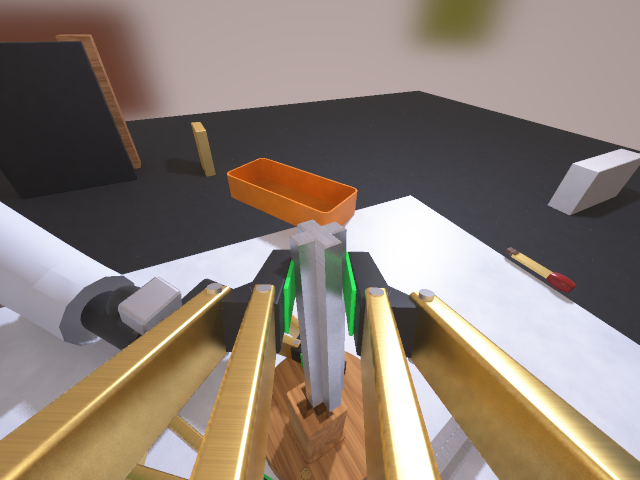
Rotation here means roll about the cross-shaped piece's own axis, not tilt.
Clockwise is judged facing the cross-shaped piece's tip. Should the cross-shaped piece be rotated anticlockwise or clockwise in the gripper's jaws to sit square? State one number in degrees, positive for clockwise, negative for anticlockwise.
-32
